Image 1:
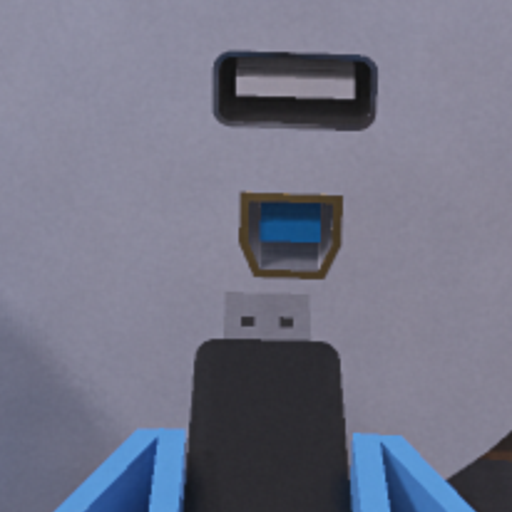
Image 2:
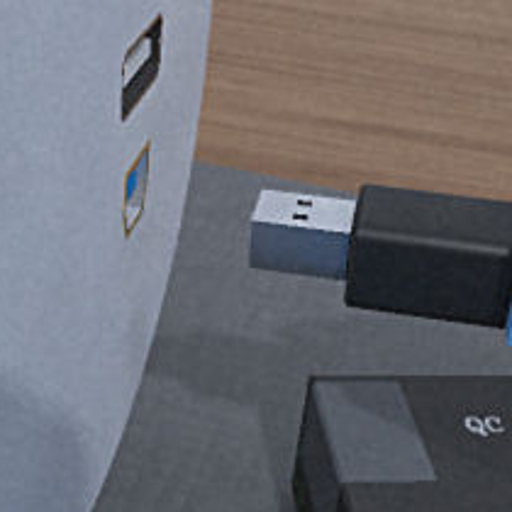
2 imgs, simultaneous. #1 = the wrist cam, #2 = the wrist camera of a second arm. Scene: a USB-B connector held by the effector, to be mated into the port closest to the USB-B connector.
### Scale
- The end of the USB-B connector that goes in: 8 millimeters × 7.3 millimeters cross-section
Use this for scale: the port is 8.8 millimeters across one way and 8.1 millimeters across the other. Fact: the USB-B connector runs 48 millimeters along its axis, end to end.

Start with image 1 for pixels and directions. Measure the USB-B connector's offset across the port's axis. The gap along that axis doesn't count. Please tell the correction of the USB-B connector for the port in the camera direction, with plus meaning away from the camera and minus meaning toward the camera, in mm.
-1.1 mm

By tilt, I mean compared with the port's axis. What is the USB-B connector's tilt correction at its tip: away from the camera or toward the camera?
The tip needs 3° toward the camera.

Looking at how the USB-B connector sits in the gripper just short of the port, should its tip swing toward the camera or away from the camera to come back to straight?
Its tip should swing 3° toward the camera.

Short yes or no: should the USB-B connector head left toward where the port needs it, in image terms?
No
